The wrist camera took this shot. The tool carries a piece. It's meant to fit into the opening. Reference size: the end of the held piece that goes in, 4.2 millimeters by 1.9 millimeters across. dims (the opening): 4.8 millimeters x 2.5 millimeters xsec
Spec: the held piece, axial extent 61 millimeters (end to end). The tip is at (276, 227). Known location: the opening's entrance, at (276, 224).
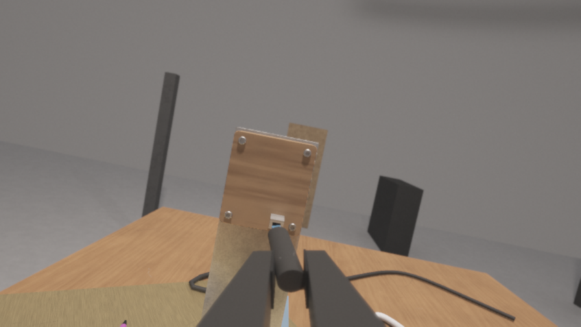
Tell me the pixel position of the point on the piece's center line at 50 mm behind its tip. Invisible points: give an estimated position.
(287, 267)
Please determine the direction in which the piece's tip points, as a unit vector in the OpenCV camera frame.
[-0.11, -0.10, 0.99]
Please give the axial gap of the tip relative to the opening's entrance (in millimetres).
27.2 mm
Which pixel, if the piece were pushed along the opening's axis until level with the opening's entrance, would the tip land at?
(277, 214)
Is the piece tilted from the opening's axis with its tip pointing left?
yes
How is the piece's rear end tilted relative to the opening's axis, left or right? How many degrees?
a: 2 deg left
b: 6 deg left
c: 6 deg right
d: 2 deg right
c
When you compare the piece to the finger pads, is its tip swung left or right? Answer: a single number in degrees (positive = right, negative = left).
-7
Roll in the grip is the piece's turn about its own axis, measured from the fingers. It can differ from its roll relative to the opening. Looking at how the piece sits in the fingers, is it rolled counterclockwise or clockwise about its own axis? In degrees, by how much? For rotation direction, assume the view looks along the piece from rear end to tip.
Can't tell exactly from this view: probably between 14 deg clockwise and 19 deg counterclockwise. I'd look again from closer, or from another side.
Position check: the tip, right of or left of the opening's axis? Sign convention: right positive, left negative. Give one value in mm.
0.5
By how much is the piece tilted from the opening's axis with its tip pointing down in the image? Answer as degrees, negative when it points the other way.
-1
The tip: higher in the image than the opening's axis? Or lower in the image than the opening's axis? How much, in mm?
higher, 6.3 mm
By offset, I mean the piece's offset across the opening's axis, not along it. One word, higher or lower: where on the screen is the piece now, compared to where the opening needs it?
higher
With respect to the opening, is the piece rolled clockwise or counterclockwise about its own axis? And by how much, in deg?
Unclear from this view: somewhere between 8 deg counterclockwise and 41 deg counterclockwise. I'd look again from closer, or from another side.
